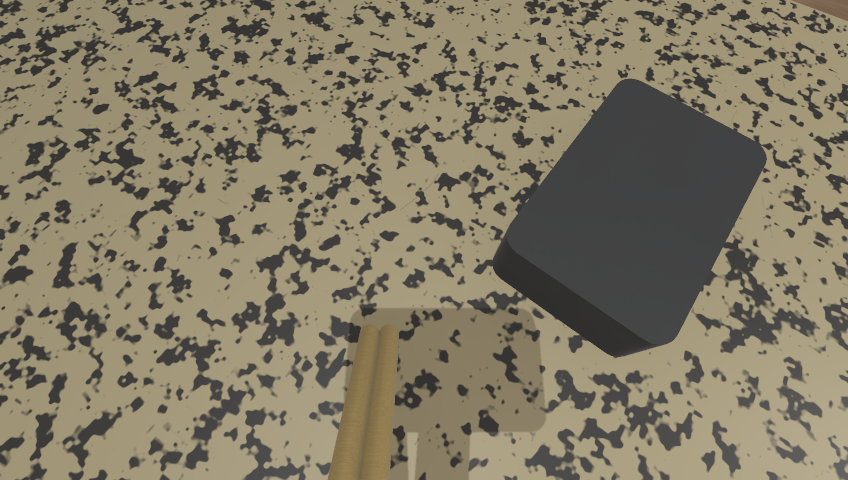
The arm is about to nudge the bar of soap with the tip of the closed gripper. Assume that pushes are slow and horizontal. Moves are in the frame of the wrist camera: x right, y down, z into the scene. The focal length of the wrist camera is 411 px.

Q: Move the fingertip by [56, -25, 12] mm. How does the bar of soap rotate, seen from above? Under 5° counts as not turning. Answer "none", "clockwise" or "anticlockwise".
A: none
